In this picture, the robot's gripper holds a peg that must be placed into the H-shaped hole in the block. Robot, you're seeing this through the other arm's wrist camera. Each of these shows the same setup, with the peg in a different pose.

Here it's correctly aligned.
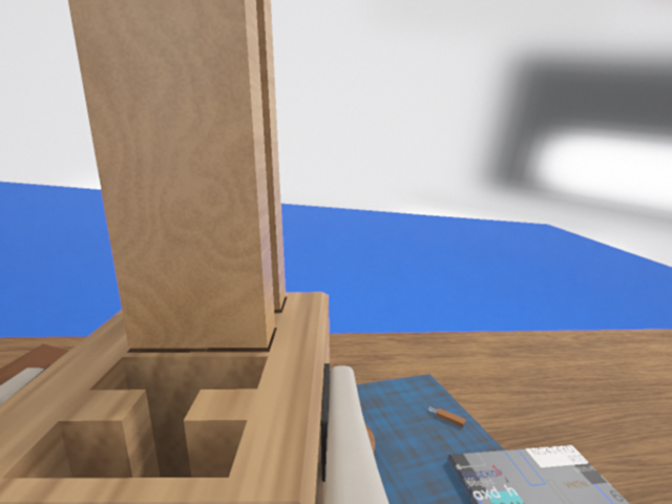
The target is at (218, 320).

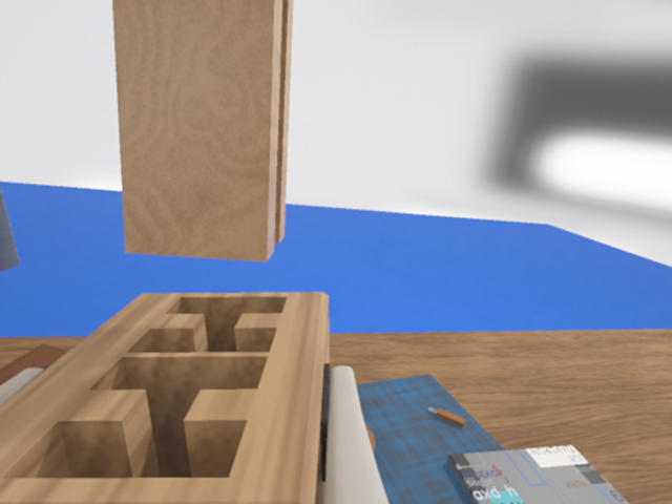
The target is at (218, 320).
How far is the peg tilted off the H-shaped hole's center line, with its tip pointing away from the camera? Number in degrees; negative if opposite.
-2

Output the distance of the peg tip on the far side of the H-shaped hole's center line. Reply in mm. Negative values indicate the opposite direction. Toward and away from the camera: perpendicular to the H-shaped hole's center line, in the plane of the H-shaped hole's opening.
5.2
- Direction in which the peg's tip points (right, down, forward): [-0.07, 0.97, 0.22]

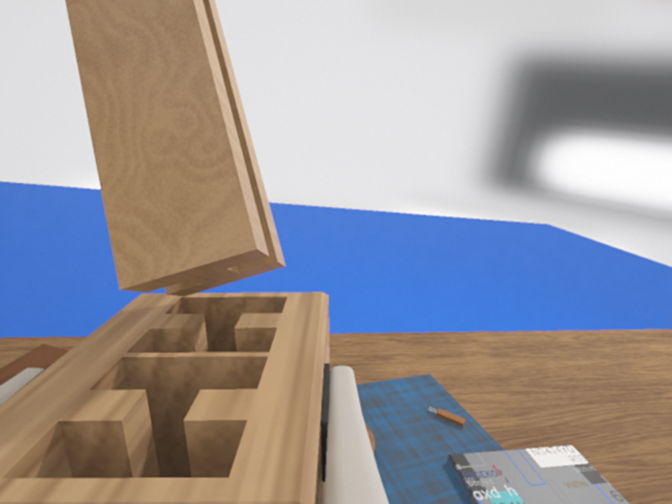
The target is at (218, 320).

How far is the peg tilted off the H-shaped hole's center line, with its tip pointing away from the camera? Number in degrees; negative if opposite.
-29

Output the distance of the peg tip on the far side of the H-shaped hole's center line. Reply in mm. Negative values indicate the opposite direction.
0.1
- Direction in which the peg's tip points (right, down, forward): [0.28, 0.95, -0.17]

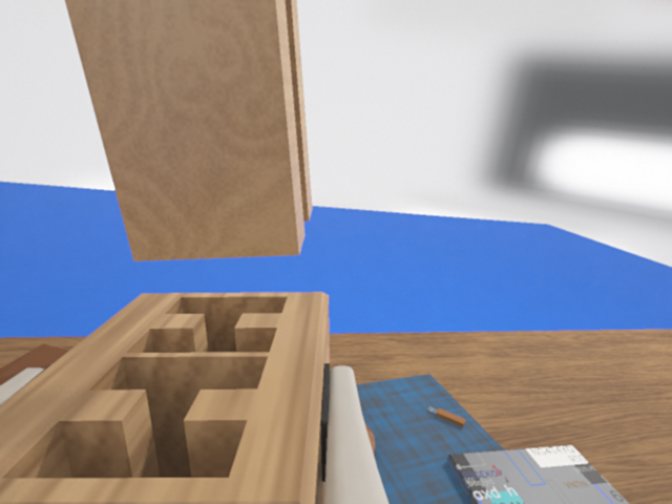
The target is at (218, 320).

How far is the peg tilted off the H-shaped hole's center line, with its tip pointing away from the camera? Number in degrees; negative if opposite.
5

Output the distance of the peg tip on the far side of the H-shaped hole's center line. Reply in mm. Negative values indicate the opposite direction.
-13.4
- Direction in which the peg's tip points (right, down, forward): [0.05, 0.92, 0.38]

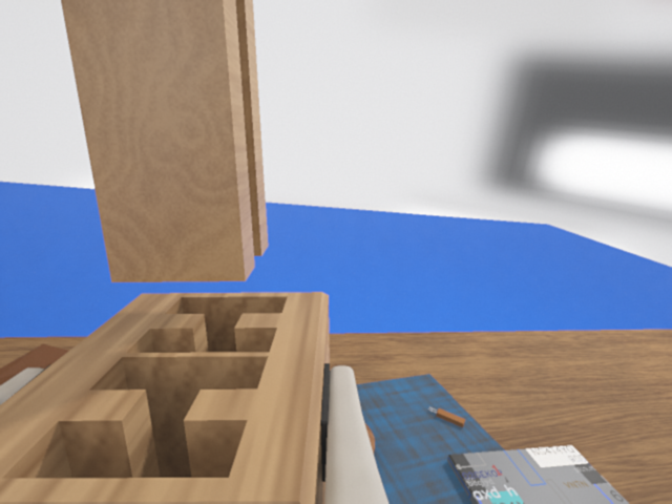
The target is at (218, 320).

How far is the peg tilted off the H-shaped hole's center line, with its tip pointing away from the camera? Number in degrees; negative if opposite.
0

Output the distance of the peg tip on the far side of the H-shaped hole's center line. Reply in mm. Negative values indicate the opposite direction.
10.5
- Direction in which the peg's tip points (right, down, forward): [0.01, 0.96, 0.28]

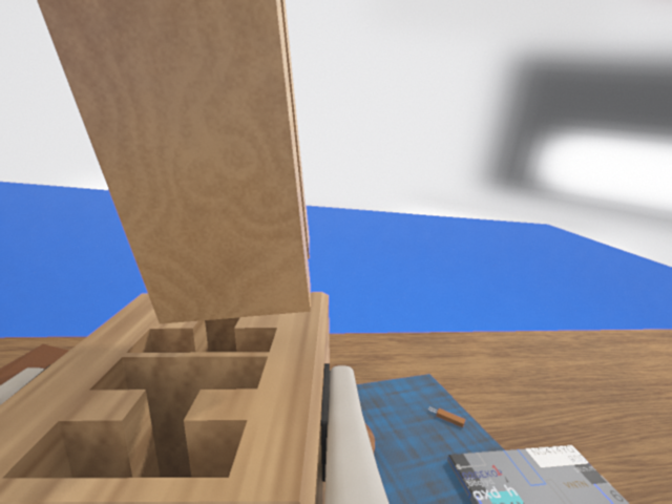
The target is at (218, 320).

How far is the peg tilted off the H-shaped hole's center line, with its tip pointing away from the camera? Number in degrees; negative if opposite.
15

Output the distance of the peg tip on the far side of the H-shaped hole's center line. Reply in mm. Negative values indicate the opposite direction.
-8.5
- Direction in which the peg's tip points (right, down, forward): [0.05, 0.85, 0.53]

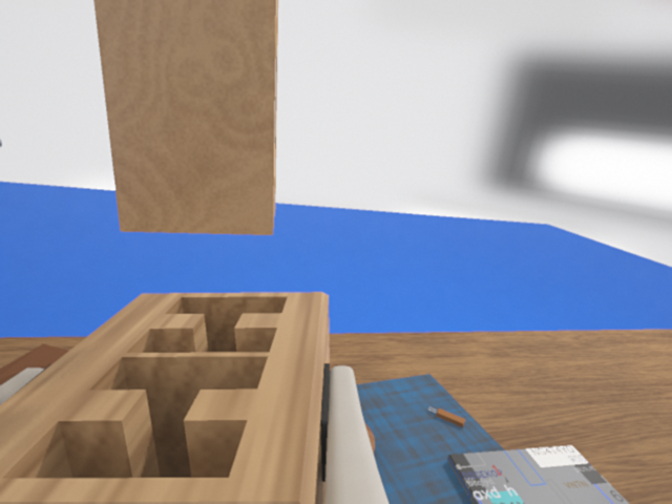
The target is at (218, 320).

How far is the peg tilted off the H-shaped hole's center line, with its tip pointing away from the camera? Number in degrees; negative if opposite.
4

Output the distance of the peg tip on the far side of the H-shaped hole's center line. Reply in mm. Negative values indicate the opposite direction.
2.6
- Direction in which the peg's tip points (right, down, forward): [-0.06, 0.95, 0.32]
